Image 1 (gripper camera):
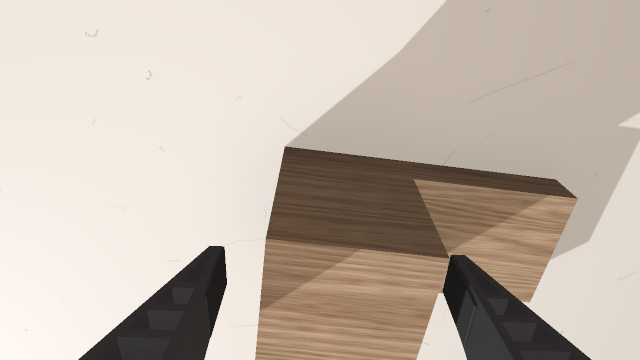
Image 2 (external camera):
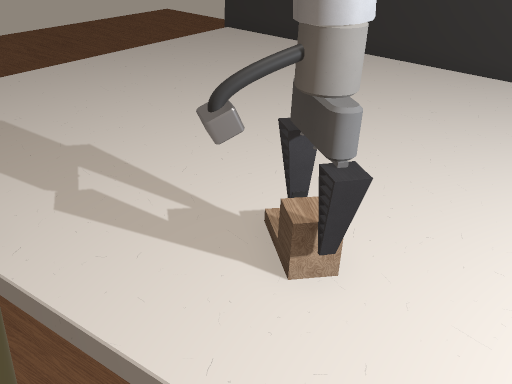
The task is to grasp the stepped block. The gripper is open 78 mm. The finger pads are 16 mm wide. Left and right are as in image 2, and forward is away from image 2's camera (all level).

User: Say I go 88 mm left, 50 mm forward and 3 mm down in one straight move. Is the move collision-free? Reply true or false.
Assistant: false
